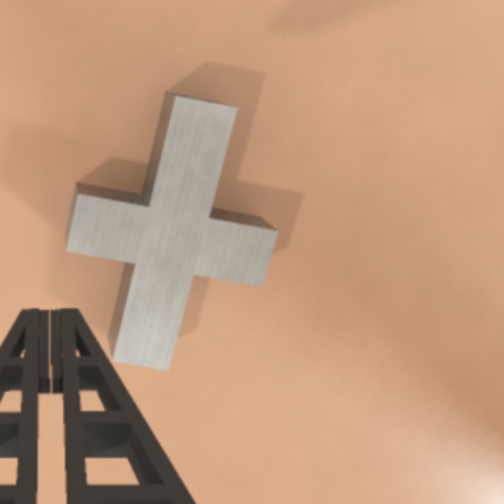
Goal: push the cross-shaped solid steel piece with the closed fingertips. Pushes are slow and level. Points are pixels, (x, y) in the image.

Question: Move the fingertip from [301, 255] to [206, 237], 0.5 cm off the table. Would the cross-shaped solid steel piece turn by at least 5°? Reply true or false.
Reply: false
